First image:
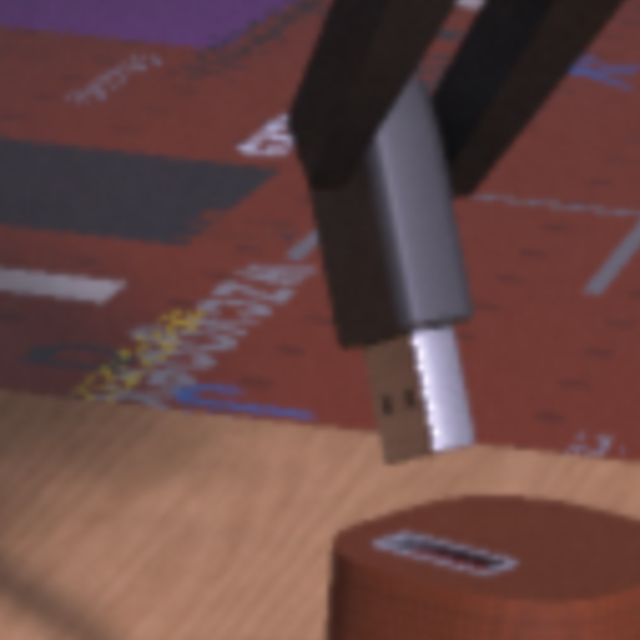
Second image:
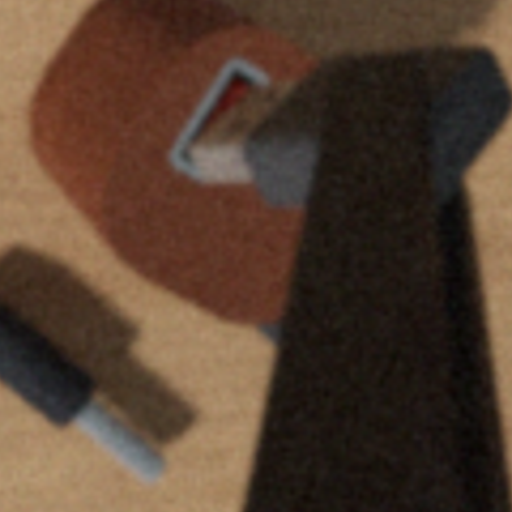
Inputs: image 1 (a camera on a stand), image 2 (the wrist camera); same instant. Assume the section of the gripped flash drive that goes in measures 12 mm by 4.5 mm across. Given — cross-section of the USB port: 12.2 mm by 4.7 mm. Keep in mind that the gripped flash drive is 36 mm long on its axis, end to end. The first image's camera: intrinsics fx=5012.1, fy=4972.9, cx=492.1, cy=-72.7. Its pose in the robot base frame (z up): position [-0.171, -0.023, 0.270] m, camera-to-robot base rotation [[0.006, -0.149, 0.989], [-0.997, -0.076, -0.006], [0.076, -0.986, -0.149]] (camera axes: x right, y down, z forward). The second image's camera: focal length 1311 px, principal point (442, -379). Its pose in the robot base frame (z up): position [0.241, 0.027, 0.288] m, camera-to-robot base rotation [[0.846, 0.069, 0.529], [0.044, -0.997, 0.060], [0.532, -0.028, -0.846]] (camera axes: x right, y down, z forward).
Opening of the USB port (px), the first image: (444, 553)
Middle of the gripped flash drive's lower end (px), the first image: (430, 455)
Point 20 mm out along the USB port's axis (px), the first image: (460, 357)
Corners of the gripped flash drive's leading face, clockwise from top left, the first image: (383, 465), (435, 452), (477, 445), (424, 458)
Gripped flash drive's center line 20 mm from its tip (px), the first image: (391, 255)
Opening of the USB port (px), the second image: (220, 119)
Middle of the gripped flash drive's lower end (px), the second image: (230, 131)
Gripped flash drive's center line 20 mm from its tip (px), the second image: (349, 126)
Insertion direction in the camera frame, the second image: [-0.53, 0.03, 0.85]
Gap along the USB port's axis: 1.1 cm
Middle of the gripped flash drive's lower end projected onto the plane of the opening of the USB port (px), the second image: (195, 104)
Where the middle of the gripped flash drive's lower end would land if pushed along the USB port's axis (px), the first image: (421, 561)
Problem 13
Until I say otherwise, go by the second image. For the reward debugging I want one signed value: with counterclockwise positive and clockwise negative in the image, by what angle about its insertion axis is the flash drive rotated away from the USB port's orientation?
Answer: -28°
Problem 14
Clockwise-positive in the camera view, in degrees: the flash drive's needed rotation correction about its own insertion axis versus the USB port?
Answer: -28°
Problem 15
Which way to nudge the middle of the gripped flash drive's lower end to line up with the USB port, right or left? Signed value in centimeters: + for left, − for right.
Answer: -0.3
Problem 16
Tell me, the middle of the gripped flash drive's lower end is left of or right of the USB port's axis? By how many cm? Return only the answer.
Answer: 0.3 cm left
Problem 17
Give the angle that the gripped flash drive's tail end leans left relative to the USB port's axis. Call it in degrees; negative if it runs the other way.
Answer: -17
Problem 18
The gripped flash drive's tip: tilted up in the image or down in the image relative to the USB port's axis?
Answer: Down
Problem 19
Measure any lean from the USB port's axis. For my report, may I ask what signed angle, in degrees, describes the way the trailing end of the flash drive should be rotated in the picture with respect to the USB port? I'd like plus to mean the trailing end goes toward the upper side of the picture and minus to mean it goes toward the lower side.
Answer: -14°
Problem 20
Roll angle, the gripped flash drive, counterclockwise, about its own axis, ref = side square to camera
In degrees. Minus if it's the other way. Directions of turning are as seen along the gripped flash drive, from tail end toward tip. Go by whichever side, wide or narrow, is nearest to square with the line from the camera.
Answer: 35
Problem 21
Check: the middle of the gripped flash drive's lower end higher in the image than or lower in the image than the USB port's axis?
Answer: Higher
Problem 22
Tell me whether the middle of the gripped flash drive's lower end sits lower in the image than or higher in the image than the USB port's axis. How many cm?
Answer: 0.2 cm higher
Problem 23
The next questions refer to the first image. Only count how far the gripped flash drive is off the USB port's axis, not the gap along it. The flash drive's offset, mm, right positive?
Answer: -2 mm
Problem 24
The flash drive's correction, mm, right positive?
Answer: 2 mm
